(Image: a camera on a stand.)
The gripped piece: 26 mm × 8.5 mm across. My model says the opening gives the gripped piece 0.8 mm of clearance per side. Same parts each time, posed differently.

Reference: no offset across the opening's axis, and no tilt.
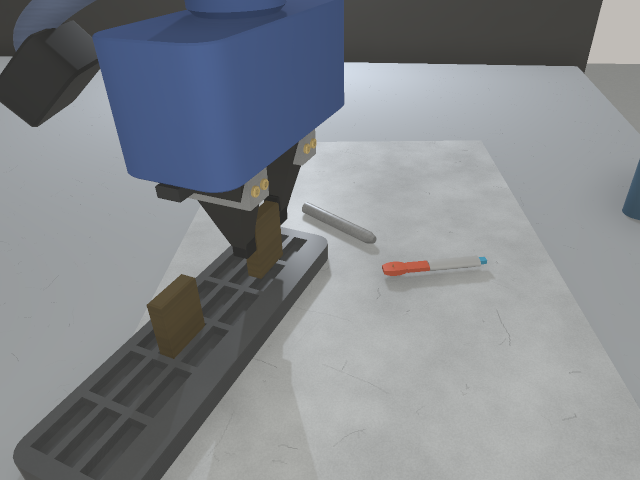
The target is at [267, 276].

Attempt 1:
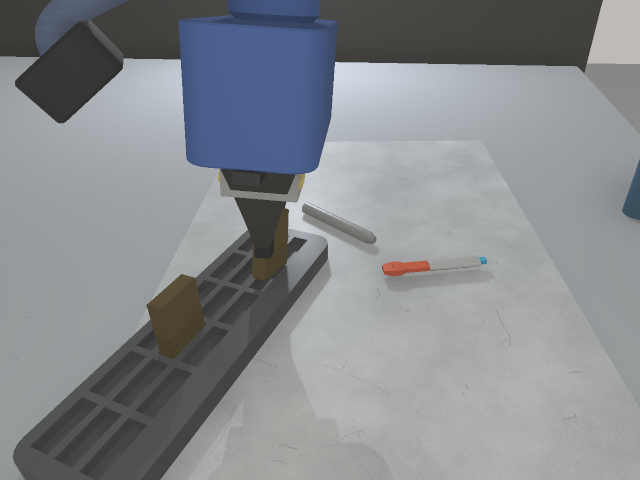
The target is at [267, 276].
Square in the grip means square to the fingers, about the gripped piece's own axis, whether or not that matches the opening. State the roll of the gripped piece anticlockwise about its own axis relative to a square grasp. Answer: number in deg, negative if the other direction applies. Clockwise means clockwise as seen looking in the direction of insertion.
-21
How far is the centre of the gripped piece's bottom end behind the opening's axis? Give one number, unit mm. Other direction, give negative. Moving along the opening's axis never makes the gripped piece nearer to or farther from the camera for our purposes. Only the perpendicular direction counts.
1.8
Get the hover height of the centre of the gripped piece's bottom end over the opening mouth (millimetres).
2.1 mm

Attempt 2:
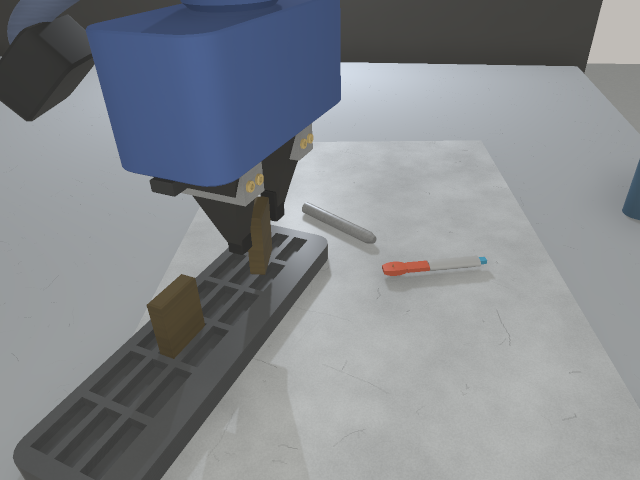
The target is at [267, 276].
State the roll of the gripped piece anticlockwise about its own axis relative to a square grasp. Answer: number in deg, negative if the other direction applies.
20
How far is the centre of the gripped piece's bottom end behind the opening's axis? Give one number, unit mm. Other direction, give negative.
0.8
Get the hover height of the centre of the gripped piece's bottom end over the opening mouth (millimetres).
9.9 mm

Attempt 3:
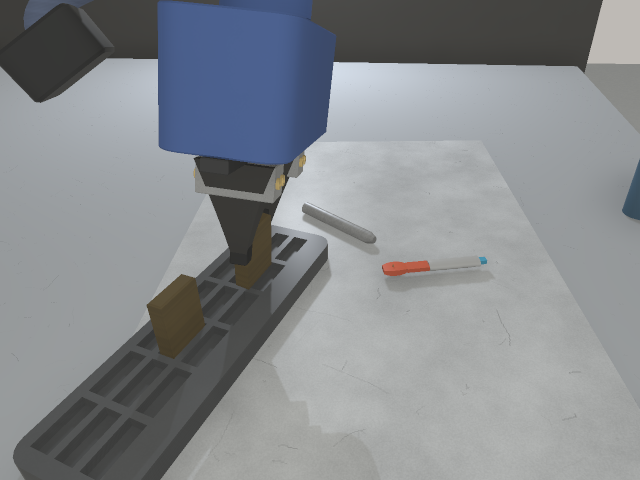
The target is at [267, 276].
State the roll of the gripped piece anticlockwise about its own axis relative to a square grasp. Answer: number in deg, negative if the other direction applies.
-15
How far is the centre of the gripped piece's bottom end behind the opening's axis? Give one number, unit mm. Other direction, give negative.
-2.7
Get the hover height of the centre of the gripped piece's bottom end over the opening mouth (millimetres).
3.9 mm
